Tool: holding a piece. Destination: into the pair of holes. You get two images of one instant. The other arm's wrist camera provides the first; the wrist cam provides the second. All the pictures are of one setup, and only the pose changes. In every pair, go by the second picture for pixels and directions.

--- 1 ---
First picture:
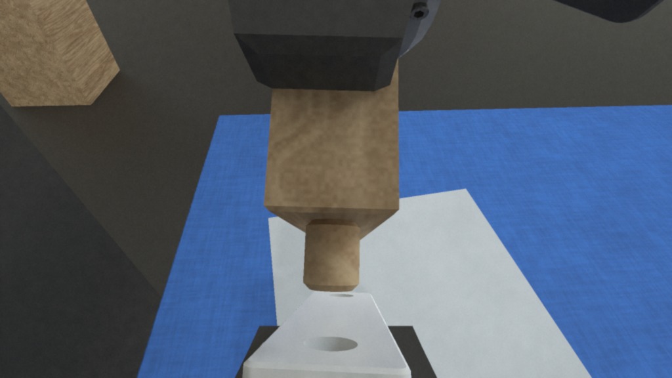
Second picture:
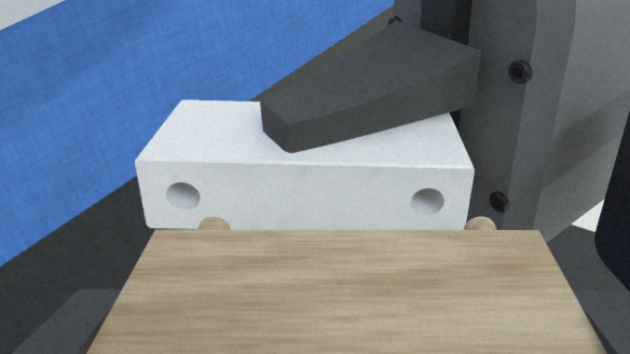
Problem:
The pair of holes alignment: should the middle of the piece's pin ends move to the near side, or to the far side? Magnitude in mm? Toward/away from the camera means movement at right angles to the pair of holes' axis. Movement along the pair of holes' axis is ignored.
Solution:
Near side, 0.1 mm
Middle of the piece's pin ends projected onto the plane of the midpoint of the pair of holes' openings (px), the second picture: (347, 201)
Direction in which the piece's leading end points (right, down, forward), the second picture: [0.00, -0.40, 0.92]
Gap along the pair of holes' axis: 6.8 mm

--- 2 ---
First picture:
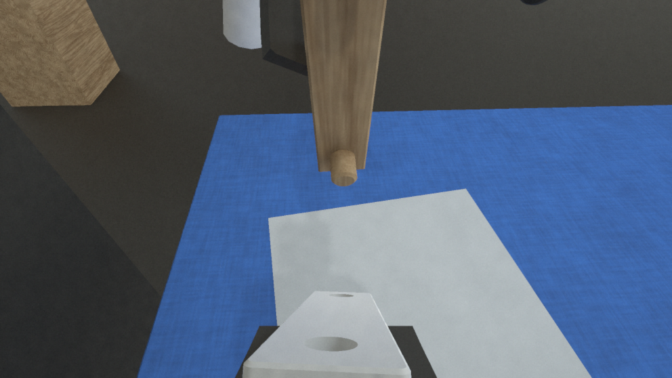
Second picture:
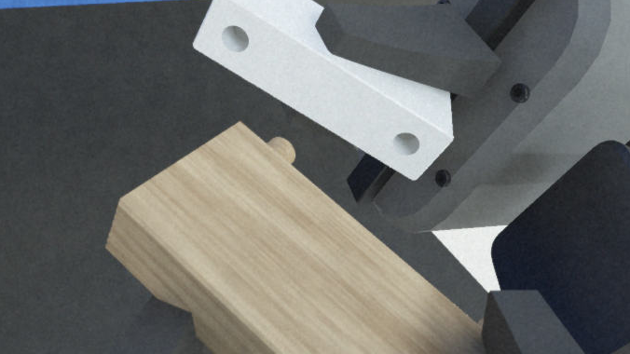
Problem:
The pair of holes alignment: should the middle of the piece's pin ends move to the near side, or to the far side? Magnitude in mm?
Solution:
Near side, 5.2 mm
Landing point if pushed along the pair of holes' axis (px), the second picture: (397, 134)
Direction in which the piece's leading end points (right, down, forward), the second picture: [0.45, -0.35, 0.82]
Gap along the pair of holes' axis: 31.5 mm

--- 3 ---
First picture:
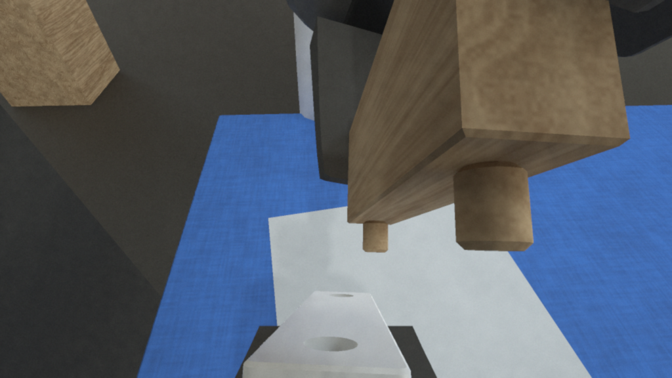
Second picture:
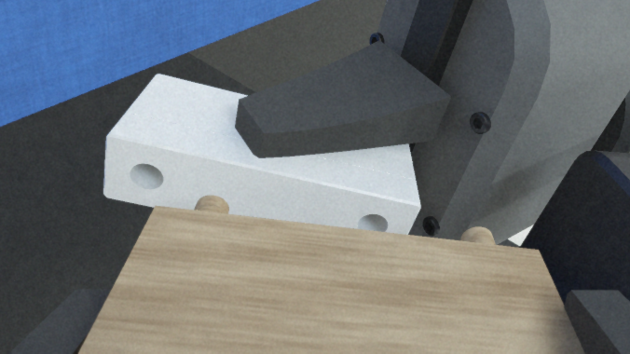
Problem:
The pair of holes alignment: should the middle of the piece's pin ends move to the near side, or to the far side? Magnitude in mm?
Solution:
Far side, 8.0 mm
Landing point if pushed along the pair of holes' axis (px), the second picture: (347, 179)
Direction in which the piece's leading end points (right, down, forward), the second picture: [0.00, -0.48, 0.88]
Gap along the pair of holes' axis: 10.8 mm

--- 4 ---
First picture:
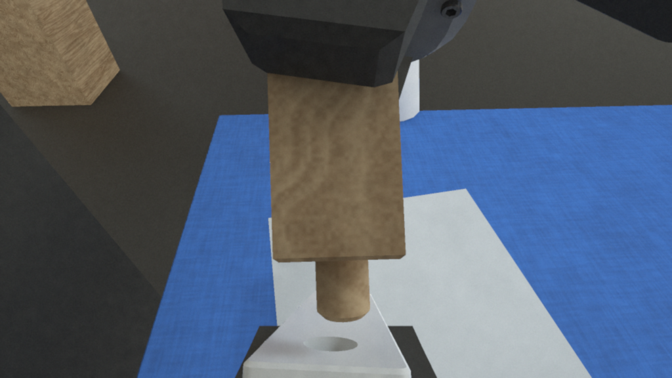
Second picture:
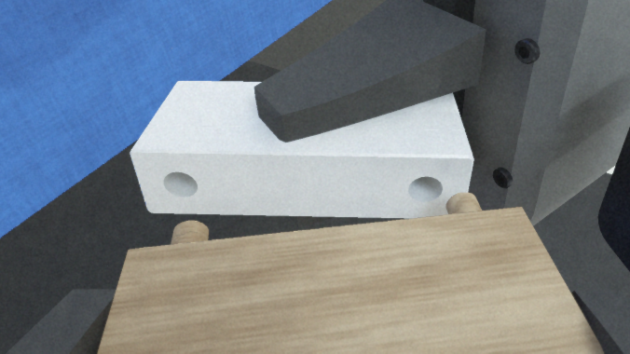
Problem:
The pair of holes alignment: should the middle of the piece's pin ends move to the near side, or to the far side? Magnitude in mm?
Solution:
Far side, 2.0 mm
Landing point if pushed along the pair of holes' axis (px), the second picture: (332, 182)
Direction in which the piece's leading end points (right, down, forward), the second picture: [-0.14, -0.56, 0.81]
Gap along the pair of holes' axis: 7.7 mm
